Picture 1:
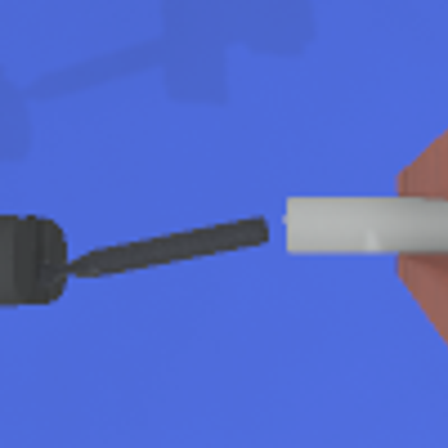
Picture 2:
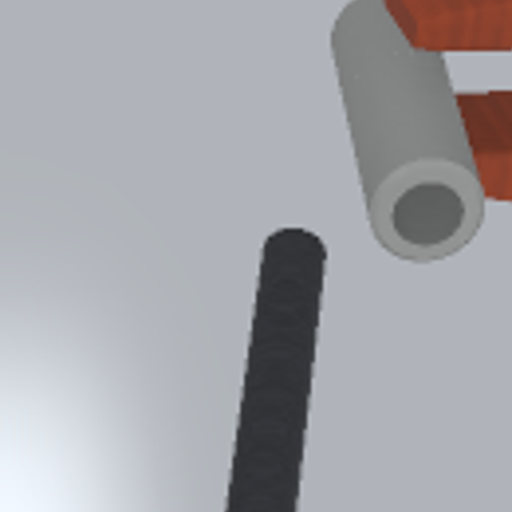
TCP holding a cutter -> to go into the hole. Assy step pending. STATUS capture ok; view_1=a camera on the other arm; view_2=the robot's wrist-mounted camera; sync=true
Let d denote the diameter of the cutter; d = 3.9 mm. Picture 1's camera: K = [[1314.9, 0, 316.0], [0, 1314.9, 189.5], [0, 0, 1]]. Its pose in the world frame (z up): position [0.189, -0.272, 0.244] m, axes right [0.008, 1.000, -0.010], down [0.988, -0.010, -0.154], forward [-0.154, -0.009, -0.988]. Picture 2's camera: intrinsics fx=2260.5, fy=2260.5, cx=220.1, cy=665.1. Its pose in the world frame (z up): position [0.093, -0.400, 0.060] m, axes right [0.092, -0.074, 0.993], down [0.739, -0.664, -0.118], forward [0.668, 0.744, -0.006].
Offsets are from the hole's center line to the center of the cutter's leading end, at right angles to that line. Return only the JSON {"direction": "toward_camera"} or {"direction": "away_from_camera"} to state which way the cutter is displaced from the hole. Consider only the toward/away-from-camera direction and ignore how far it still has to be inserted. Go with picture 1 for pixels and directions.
{"direction": "away_from_camera"}
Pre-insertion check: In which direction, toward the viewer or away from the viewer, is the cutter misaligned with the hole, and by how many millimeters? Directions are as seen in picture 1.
Away from the viewer, 9 mm
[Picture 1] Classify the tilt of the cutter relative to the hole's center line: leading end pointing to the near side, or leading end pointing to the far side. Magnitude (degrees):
Near side, 10°
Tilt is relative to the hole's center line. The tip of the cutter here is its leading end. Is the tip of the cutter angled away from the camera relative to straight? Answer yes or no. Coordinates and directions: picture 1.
no
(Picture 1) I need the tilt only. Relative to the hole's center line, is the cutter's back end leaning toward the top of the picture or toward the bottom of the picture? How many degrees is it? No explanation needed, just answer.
Down, 10°
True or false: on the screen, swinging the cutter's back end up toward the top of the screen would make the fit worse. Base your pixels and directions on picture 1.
False
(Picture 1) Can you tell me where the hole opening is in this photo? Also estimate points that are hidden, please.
(286, 225)
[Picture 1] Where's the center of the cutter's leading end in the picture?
(266, 229)
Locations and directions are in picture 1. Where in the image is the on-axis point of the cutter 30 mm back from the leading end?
(60, 270)
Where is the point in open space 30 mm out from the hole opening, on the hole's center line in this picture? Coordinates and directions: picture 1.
(55, 228)
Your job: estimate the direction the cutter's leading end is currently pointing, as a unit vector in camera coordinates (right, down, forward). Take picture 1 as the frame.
[0.96, -0.20, -0.18]
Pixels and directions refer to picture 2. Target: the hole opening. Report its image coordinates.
(428, 214)
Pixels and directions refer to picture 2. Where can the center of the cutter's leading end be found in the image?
(295, 248)
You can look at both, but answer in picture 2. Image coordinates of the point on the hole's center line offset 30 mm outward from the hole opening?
(504, 509)
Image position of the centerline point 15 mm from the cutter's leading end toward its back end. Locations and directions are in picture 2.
(272, 424)
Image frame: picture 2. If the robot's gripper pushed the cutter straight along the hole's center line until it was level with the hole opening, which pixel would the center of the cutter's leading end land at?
(290, 221)
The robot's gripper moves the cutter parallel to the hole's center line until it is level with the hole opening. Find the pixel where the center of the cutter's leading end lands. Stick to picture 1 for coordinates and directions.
(289, 229)
